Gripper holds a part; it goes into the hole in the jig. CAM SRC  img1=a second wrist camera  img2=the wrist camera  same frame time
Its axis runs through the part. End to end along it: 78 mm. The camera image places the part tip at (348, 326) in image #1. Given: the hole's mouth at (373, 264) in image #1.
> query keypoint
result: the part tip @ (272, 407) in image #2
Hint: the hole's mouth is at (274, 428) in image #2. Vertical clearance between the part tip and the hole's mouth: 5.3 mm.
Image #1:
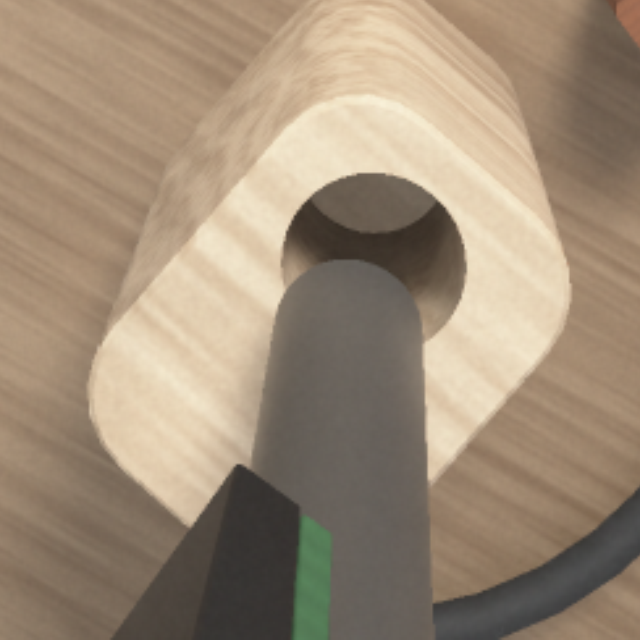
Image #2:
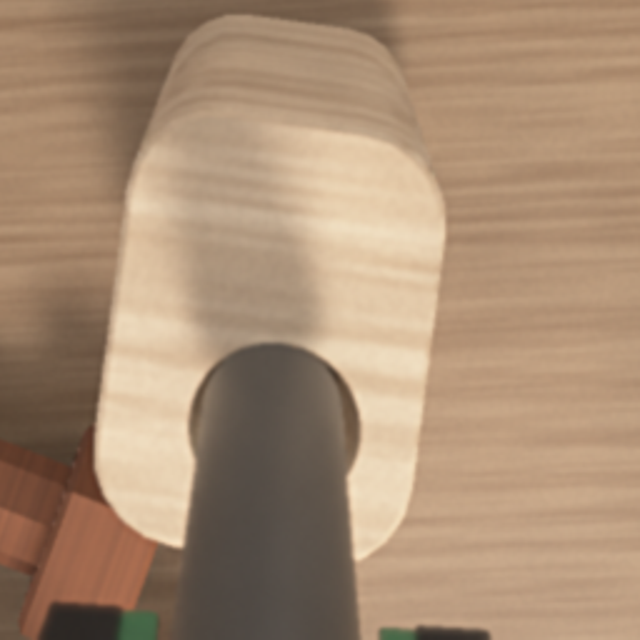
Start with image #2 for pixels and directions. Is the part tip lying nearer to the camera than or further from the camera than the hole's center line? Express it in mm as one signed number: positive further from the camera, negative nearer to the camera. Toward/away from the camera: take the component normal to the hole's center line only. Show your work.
Image #2: leading end at (272, 407), hole at (274, 428)
Image #1: leading end at (348, 326), hole at (373, 264)
Let g be the gap along the axis, d the offset away from image #2's camera, and s the offset to the right in image #2
s ≈ -0.3 mm
In image #2 it looks -2.1 mm out along the axis: 0.42 g + 0.91 d = -2.1
In image #1 it looks 5.7 mm out along the axis: 0.38 g - 0.76 d - 0.53 s = 5.7
Solving: g = 5.2 mm, d = -4.7 mm
Answer: -4.7
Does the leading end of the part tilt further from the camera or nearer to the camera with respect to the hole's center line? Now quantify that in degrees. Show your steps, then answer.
Leading end at (272, 407)
30 mm back along its center line: (268, 554)
If it were straight, that would be at (266, 561)
The difference has a component of 7.1 px nearer to the camera
At about 11.62 px/mm, that's 7.1 / 11.62 = 0.6 mm
Its tail end leans asin(0.6 / 30) = 1° that way, so its leading end points further from the camera
Answer: 1° further
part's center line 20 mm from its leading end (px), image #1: (341, 431)
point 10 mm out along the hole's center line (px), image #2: (272, 473)
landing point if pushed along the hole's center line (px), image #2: (273, 385)
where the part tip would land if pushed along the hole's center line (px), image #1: (349, 303)
